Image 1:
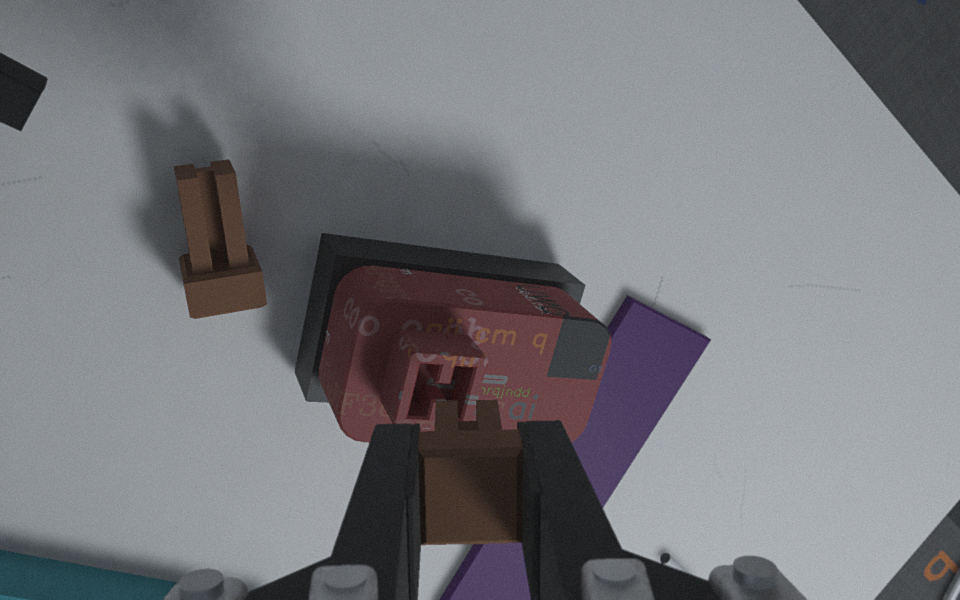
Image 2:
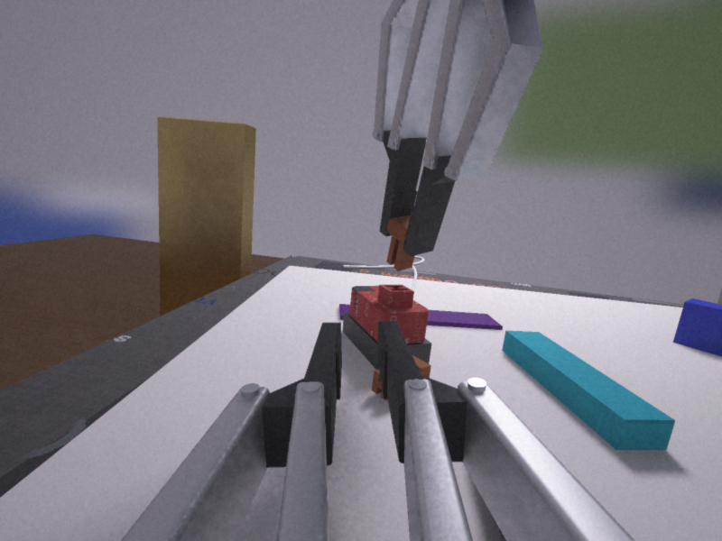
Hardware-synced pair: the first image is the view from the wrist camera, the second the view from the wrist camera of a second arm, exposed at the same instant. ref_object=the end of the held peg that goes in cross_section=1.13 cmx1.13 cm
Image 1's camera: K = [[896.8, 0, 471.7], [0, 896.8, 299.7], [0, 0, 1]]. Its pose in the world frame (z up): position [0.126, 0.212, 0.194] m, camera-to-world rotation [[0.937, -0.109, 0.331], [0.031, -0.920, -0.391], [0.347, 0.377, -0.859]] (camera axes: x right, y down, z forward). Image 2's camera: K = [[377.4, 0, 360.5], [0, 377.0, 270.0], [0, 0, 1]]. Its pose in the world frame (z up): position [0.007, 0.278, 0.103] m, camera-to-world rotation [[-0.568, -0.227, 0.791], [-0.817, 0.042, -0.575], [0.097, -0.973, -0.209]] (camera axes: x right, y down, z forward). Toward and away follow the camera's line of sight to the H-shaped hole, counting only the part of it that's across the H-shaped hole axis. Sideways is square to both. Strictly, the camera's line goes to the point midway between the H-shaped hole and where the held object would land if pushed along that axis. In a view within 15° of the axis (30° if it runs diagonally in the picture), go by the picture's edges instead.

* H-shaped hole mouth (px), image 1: x=441, y=392
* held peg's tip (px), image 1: x=466, y=429
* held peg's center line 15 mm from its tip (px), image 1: x=468, y=461
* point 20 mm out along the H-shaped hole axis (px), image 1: x=476, y=444
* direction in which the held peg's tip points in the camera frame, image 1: [-0.03, -0.22, 0.97]
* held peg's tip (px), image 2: x=399, y=264
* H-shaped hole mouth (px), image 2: x=396, y=287
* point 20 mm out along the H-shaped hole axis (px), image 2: x=400, y=256
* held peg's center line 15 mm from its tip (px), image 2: x=403, y=243
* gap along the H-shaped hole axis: 14.7 mm
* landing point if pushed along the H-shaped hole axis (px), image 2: x=396, y=287
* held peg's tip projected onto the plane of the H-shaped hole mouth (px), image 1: x=441, y=392
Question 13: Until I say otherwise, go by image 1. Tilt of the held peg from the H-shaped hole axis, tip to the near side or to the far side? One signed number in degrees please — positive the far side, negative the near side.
19
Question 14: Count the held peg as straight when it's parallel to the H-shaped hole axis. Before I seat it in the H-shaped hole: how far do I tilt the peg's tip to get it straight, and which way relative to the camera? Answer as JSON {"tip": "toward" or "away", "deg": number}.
{"tip": "toward", "deg": 19}
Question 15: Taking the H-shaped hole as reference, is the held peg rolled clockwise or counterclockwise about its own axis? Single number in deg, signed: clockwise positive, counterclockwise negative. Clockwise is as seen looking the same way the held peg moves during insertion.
-13
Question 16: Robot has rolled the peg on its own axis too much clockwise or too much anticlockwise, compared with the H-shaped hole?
anticlockwise
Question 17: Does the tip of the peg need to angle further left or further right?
Further left
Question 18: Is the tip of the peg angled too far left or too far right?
Too far right
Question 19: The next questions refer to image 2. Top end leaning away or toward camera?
toward
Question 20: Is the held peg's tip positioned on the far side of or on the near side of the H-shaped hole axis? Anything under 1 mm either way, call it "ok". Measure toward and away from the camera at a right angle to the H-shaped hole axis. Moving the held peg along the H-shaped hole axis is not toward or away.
ok
